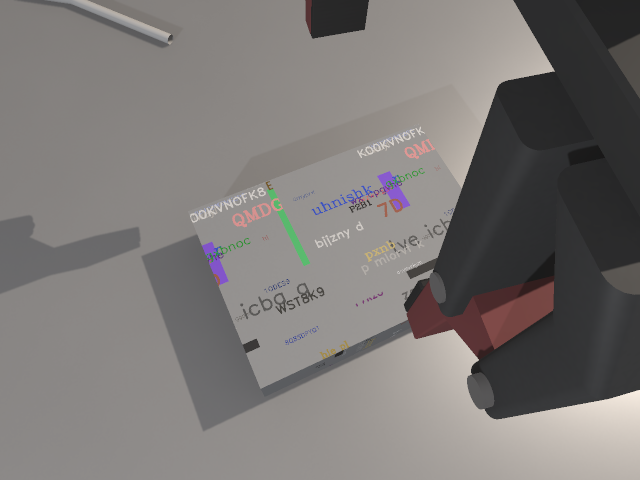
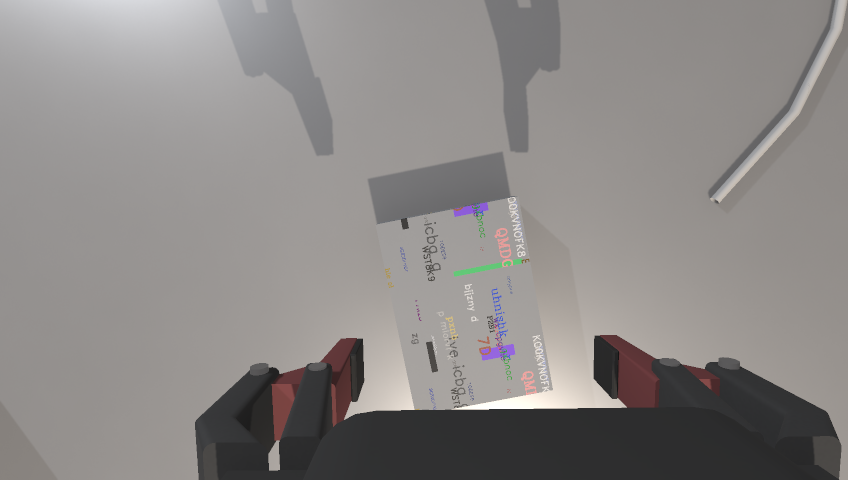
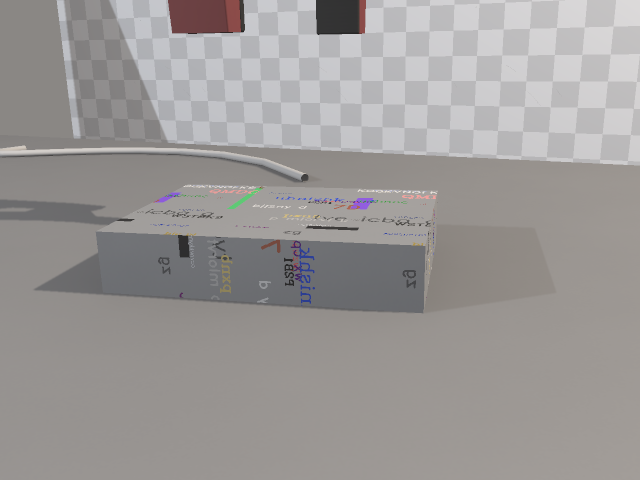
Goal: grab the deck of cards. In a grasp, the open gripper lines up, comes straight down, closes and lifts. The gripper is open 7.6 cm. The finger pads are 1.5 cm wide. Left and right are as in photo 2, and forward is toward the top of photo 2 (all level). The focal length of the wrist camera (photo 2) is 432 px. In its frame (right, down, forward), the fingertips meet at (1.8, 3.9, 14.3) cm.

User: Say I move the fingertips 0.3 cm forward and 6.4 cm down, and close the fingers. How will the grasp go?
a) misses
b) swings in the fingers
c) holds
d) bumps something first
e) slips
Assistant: c
